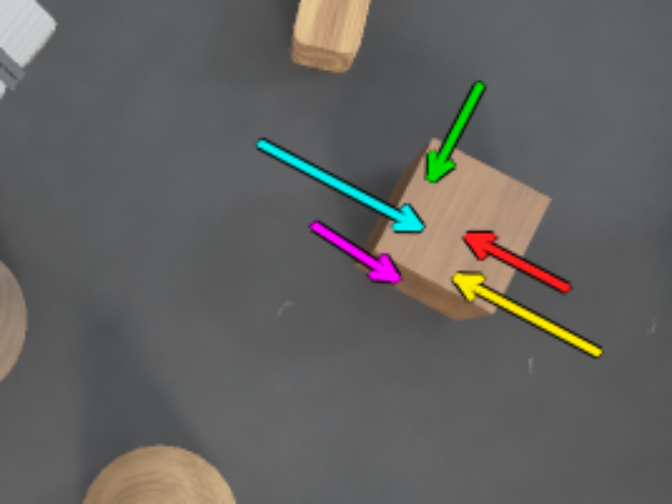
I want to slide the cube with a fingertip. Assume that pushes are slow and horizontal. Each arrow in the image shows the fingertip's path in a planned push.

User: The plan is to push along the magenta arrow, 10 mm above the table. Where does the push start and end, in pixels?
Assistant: From (315, 226) to (395, 277)

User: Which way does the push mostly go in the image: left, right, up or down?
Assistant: right

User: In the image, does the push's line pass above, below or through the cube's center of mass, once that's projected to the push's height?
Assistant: Below it

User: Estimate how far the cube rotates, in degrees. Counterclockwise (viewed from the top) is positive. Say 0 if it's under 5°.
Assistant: 17
